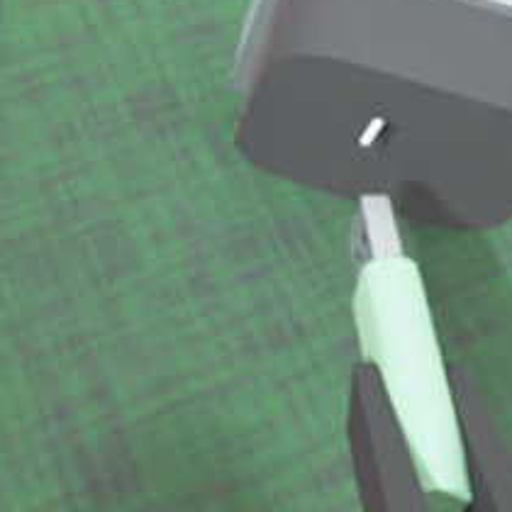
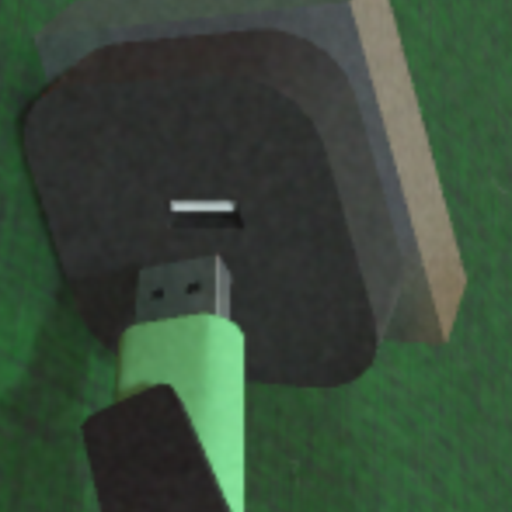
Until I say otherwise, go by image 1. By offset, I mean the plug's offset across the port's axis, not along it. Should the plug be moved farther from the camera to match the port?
Yes
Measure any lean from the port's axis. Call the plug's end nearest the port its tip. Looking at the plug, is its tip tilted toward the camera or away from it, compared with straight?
away
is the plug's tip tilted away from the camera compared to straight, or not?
yes
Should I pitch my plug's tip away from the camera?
No.
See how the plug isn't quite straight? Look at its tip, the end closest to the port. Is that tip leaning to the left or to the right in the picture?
Left
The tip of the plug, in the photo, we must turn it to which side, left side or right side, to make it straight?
right
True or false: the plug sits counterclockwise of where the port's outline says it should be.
True.
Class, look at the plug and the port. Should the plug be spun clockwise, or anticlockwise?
clockwise
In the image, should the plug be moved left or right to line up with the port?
Left
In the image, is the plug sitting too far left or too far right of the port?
Right
